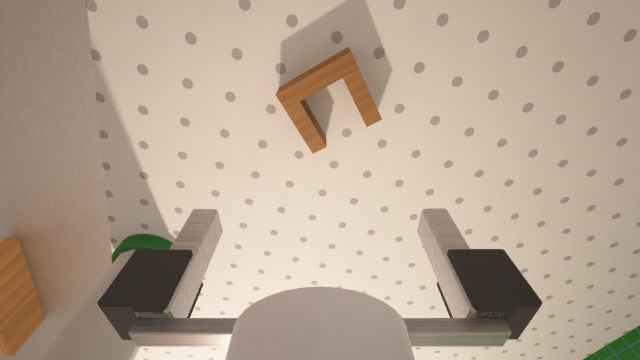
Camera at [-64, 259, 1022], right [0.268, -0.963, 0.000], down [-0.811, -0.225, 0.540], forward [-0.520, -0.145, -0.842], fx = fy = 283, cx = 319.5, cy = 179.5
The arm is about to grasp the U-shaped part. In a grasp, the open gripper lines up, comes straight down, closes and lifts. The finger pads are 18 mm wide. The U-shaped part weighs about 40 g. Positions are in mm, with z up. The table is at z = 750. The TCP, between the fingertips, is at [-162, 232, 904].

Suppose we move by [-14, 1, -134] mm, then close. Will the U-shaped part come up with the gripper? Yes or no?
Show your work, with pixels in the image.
Open fingertips: [259, 139] and [370, 139]
Their height above the table: 20 mm
Way in: clear.
The fingers overlap it by 5 mm from their tips.
Width at the pads: 24 mm
Once gripped, the pads press on it head-on.
Weight: about 40 g
Center of mass: [326, 97], 40 mm horizontally from the middle of where it's gripped
The pads can hold that.
Answer: Yes

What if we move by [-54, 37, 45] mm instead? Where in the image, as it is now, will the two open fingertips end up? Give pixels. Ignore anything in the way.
[107, 346] and [326, 346]

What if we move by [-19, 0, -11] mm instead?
[223, 230] and [399, 230]

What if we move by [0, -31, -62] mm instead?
[286, 173] and [431, 173]

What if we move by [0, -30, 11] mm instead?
[272, 246] and [476, 246]
